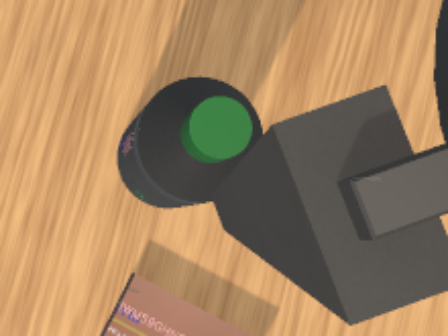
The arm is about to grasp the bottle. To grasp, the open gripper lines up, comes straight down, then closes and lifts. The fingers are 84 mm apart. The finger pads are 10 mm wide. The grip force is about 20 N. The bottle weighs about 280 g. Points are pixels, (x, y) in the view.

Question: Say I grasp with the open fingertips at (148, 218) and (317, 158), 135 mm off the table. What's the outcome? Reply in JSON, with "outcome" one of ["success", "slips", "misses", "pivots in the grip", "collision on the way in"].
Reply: {"outcome": "misses"}
